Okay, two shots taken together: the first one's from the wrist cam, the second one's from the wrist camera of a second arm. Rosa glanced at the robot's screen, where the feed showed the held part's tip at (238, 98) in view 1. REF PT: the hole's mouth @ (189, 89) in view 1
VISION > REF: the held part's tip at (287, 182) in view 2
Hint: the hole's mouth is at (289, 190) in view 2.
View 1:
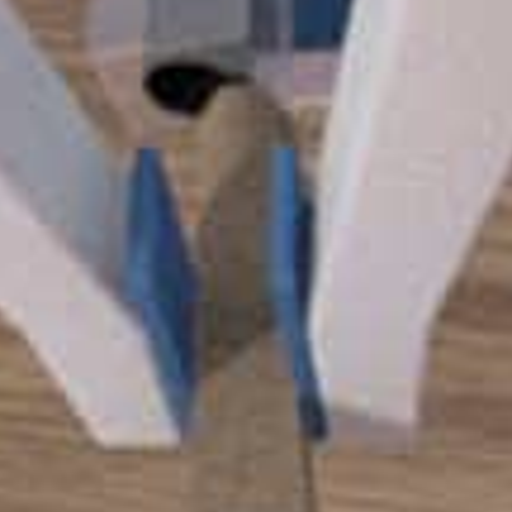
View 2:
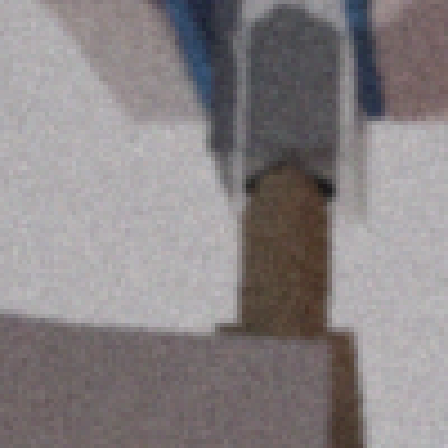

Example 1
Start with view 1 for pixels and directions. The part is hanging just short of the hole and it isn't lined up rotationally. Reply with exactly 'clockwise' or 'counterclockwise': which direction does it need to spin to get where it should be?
counterclockwise
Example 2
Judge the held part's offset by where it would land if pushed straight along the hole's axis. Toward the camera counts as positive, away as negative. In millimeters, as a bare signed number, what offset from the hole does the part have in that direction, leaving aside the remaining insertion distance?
1.2
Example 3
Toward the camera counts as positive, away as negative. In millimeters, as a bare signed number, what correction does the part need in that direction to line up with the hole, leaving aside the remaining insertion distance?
-1.2
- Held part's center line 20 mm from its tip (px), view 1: (248, 309)
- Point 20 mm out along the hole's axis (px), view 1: (180, 297)
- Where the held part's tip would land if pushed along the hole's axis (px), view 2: (287, 168)
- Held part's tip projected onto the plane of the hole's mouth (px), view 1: (238, 85)
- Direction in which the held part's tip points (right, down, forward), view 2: [-0.02, -0.94, 0.35]
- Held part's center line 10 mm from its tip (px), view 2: (284, 289)
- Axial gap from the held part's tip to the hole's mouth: 1.3 mm
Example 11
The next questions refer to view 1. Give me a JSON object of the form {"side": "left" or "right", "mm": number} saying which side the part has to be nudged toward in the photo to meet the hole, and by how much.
{"side": "left", "mm": 4.2}
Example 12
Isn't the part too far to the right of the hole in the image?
Yes
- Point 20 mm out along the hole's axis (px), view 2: (281, 410)
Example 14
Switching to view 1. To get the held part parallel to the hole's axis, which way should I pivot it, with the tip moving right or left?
Right
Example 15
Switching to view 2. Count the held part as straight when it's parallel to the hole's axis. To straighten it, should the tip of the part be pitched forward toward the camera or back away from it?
The tip should be pitched forward toward the camera.
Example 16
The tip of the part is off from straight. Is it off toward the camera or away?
away
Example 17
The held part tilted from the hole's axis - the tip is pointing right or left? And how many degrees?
1° left
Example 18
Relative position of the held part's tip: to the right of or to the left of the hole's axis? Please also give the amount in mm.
0.3 mm left
